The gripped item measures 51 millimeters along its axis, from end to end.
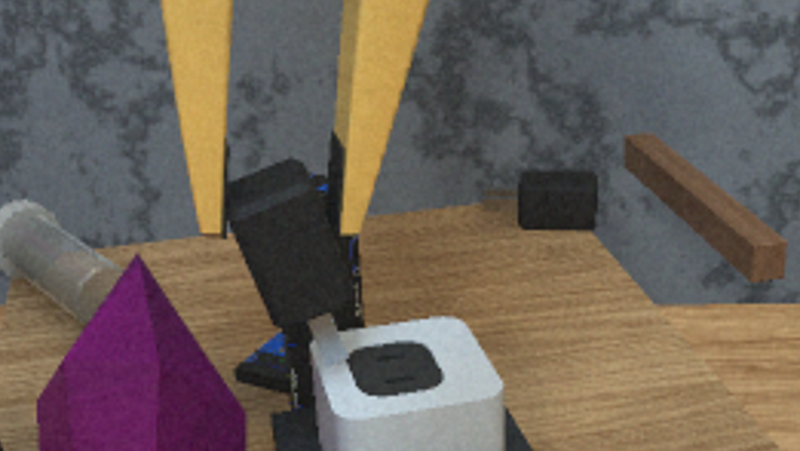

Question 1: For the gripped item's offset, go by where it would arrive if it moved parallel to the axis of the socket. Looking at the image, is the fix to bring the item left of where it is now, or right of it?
The fix is to bring it right.
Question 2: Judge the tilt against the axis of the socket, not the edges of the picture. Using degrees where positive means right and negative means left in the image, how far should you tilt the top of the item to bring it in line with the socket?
15.9°
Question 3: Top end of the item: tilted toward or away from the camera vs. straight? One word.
toward
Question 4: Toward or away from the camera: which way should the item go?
Toward the camera
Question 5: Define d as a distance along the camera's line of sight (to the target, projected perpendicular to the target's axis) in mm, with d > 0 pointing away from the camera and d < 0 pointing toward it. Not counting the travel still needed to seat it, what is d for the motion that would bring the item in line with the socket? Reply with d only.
-3.1
